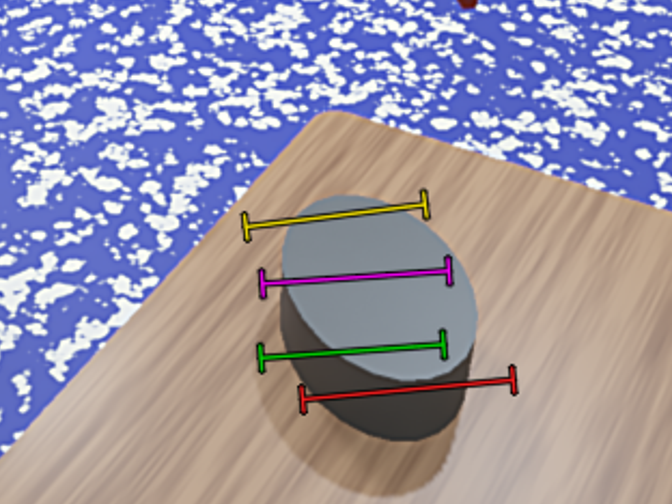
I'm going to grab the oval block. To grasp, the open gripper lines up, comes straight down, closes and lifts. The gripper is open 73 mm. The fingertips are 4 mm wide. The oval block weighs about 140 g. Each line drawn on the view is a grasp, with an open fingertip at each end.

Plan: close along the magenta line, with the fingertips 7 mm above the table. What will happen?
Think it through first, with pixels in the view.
Open fingertips: [262, 283] and [448, 270]
Way in: clear.
The fingers overlap it by 23 mm from their tips.
Width at the pads: 56 mm
Once gripped, the pads press on it about 20° from head-on.
Weight: about 140 g
Center of mass: [374, 311], 29 mm horizontally from the middle of where it's gripped
The pads can hold that.
Answer: It's held firmly, and lifts cleanly.
